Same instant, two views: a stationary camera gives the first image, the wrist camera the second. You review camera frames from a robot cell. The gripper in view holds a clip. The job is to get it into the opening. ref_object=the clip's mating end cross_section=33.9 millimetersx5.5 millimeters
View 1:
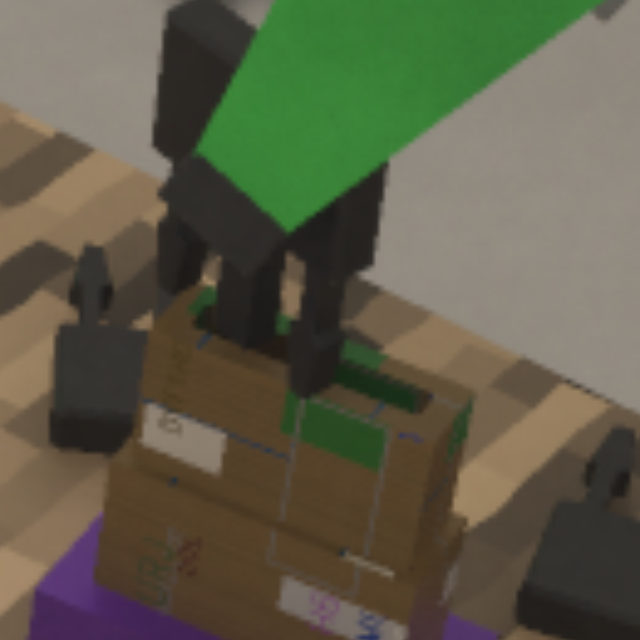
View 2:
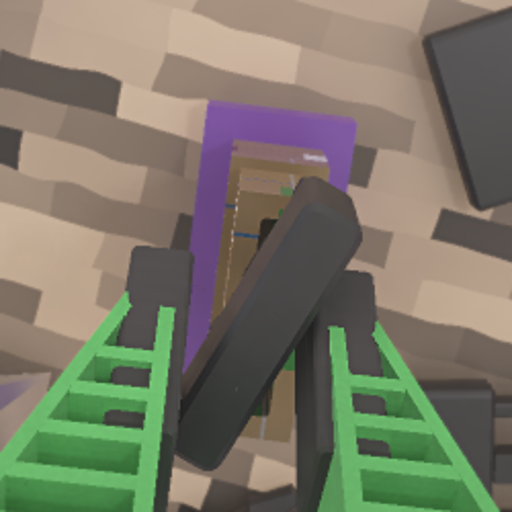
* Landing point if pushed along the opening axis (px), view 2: (268, 262)
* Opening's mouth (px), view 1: (311, 359)
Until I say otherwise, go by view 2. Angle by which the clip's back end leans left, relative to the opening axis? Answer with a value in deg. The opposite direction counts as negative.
+2.2
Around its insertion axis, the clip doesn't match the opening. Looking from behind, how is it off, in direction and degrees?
Clockwise by 23.2°
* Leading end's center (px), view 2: (268, 262)
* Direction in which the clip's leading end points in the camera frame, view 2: [0.09, -0.20, 0.97]
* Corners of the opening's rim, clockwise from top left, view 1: (207, 303), (436, 394), (418, 416), (188, 324)
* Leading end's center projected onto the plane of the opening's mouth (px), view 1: (243, 335)
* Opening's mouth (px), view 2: (265, 319)
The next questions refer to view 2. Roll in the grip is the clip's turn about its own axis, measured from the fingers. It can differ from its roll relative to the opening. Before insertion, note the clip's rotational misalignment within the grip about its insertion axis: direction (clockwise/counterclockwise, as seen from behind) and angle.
Clockwise, 23.2°
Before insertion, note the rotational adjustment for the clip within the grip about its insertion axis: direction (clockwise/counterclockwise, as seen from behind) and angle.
Counterclockwise, 23.2°
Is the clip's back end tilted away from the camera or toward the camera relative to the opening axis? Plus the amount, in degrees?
Toward, 1.3°
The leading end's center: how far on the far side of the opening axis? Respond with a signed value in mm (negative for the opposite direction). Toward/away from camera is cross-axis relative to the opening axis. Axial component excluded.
-9.9
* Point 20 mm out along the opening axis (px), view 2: (266, 358)
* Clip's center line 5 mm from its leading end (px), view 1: (247, 306)
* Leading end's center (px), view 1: (243, 334)
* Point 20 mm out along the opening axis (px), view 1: (332, 242)
